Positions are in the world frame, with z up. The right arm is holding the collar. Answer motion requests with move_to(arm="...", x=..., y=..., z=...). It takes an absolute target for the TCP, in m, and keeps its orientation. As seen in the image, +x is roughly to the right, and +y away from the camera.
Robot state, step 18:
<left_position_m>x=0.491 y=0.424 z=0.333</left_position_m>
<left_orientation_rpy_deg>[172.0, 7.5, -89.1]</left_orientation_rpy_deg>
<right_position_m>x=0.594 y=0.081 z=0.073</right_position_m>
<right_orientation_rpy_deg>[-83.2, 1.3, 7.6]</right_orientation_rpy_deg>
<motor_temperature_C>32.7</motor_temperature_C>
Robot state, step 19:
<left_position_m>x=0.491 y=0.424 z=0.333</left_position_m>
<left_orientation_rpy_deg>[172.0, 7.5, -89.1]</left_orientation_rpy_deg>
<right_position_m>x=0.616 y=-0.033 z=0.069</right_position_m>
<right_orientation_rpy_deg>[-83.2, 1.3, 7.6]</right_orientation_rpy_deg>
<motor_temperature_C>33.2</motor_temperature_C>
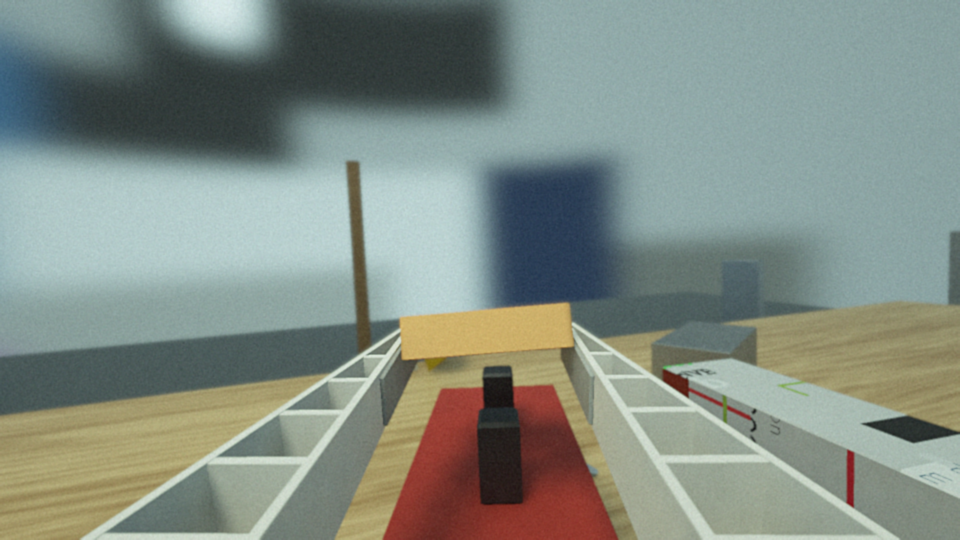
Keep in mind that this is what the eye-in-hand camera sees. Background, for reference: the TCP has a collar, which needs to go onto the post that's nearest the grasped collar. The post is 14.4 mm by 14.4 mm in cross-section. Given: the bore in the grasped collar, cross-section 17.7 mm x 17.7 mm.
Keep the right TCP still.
move_to(arm="right", x=0.616, y=-0.033, z=0.069)
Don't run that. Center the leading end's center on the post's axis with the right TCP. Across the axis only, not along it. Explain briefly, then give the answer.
Now at x=0.616 y=-0.033 z=0.069
Move by x=0.001 y=0.006 z=0.000
x: 0.616 + 0.001 = 0.617
y: -0.033 + 0.006 = -0.027
z: 0.069 + 0.000 = 0.069
So: move_to(arm="right", x=0.617, y=-0.027, z=0.069)
